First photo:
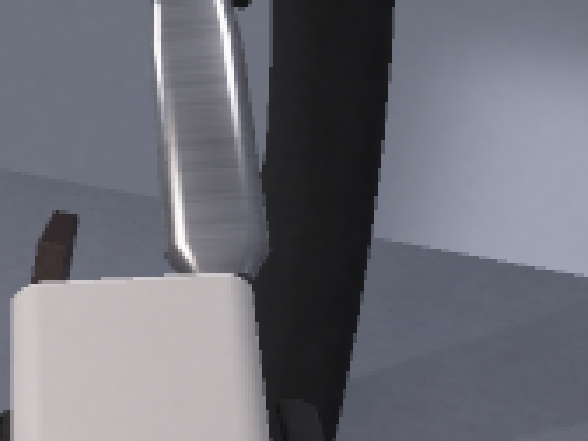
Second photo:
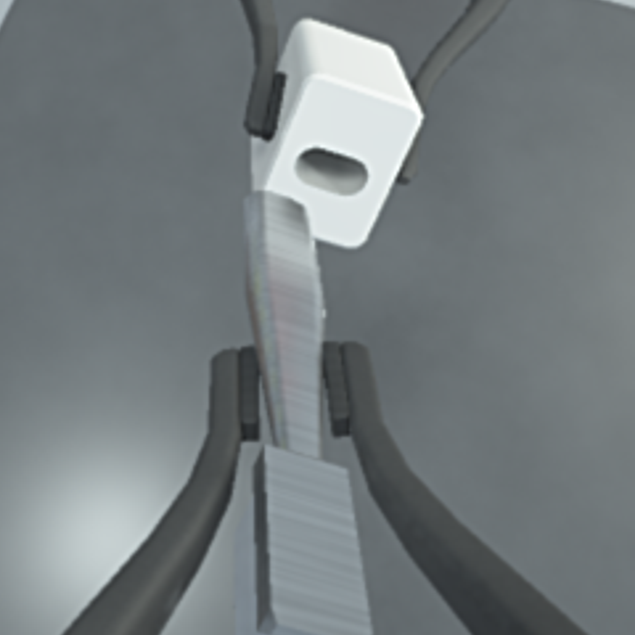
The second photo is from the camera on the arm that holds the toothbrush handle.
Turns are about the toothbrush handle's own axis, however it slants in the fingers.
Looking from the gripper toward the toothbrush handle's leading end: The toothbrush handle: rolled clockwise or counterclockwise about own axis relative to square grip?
clockwise

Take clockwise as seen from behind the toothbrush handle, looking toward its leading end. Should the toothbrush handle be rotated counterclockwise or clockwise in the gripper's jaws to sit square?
counterclockwise

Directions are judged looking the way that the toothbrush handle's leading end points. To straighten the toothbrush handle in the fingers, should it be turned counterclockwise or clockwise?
counterclockwise

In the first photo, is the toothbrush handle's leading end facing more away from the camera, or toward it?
toward

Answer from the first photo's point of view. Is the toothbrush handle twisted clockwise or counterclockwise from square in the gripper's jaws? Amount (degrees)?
25° counterclockwise
